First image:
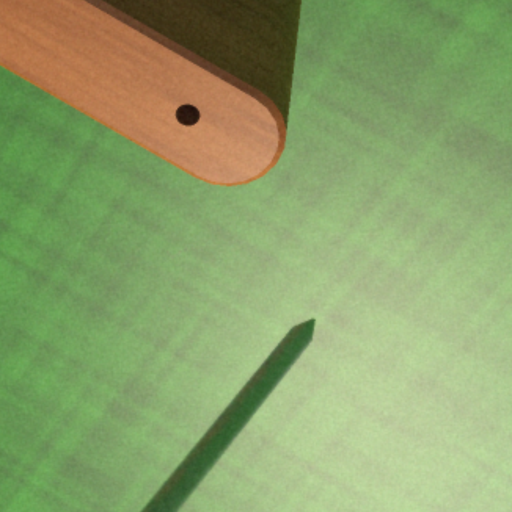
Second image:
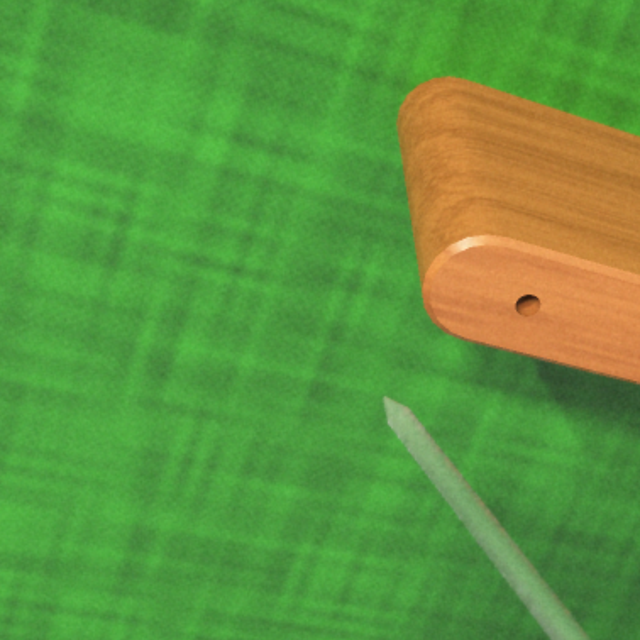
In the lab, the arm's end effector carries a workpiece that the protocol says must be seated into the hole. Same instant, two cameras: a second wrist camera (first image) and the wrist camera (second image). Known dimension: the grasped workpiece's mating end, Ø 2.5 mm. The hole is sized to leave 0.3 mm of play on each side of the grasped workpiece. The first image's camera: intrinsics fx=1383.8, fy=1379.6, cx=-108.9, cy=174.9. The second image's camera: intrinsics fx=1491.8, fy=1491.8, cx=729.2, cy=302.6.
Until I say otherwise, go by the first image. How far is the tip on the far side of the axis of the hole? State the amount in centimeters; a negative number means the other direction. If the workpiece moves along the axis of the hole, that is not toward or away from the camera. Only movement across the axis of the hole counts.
0.86
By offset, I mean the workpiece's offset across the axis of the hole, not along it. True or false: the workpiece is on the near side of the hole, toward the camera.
False
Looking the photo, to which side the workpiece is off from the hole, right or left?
Right
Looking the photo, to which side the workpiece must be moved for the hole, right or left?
Left
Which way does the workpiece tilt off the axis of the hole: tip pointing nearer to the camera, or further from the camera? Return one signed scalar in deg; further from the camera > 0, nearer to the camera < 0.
1
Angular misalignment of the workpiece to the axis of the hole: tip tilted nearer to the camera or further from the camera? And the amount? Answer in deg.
1° further
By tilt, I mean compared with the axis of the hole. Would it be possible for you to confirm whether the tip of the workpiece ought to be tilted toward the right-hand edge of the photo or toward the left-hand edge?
It ought to be tilted toward the left-hand edge.
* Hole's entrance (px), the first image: (187, 115)
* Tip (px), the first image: (313, 319)
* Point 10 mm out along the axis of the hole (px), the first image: (178, 151)
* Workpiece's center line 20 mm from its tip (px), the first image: (239, 411)
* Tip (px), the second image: (384, 397)
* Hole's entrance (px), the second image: (528, 305)
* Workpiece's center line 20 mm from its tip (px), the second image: (470, 508)
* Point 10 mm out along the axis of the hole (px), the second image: (539, 349)
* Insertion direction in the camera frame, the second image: [-0.25, -0.50, 0.83]
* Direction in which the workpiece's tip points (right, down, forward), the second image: [-0.55, -0.45, 0.70]
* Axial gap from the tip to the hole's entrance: 2.83 cm
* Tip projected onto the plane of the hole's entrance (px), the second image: (371, 260)
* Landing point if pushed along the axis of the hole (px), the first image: (321, 194)
